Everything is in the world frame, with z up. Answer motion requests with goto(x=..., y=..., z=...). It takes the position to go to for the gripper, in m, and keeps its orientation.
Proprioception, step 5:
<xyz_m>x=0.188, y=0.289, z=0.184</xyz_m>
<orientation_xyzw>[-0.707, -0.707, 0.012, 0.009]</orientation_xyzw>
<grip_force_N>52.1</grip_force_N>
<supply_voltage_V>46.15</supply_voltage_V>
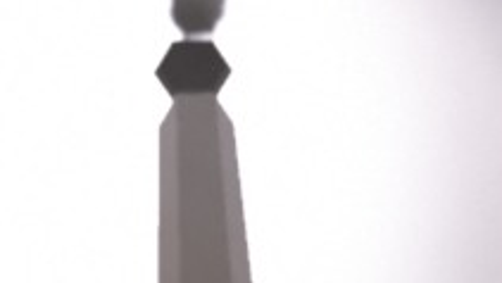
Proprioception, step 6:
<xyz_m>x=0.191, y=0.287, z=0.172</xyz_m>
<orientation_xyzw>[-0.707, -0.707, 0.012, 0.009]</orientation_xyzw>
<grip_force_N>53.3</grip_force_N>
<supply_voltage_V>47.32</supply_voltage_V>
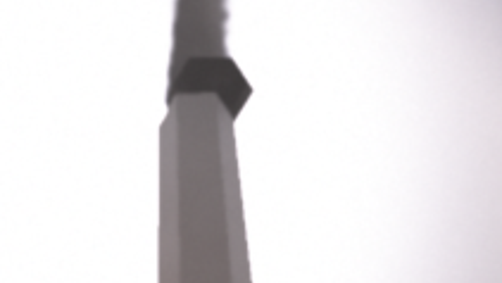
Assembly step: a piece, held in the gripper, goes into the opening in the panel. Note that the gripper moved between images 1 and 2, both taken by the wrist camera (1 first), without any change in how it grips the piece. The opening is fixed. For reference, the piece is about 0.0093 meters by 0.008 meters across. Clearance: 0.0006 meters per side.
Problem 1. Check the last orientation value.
[-0.707, -0.707, 0.012, 0.009]
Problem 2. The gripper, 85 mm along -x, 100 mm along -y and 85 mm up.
goto(x=0.106, y=0.187, z=0.257)
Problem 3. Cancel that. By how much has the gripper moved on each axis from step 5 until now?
x=0.003, y=-0.002, z=-0.012
